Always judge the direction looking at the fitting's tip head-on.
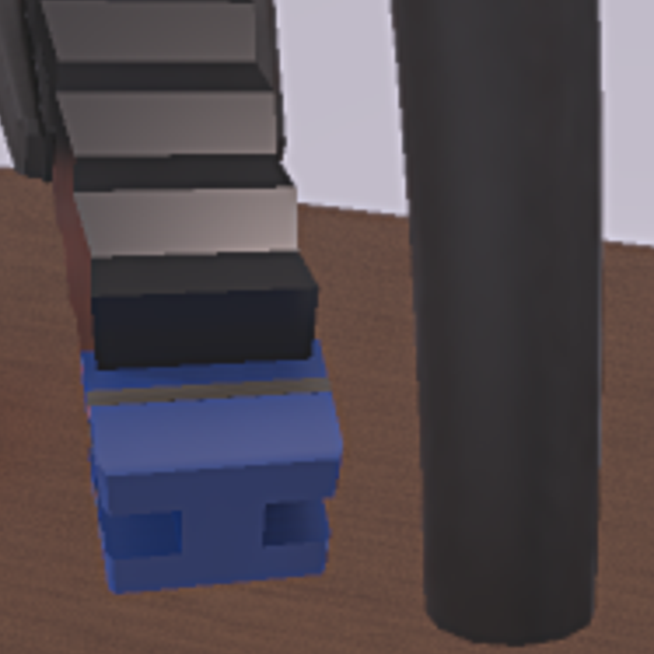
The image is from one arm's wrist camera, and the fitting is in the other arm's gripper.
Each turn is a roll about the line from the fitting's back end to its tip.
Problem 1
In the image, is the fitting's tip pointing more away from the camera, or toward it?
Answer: toward

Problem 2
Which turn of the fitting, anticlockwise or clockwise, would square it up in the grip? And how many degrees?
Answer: 6.9° clockwise

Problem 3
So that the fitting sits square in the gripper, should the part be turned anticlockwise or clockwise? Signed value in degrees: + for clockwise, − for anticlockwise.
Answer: 6.9
